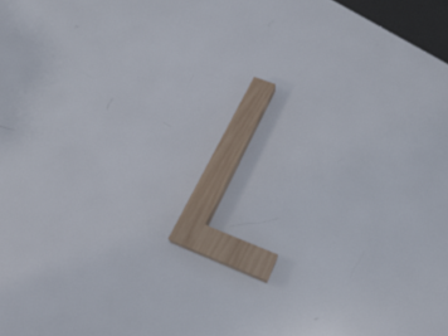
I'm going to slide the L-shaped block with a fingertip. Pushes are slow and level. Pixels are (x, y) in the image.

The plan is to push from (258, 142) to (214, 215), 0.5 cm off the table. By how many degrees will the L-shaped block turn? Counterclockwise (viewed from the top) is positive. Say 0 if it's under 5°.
0
